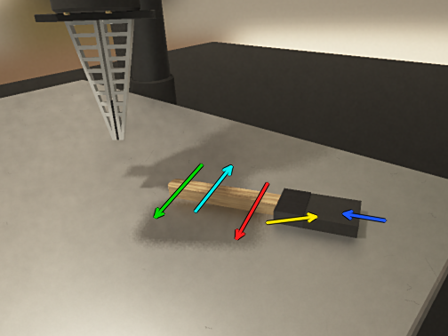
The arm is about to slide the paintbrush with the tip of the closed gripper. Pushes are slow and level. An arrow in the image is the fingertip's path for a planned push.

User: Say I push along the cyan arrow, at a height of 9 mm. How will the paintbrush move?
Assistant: It slides, and turns clockwise by about 35° (seen from above).

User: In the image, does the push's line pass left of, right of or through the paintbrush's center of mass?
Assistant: Left of it

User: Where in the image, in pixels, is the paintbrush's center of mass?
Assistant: (273, 204)

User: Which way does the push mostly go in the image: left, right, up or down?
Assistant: up

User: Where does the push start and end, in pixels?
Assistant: From (195, 211) to (231, 166)
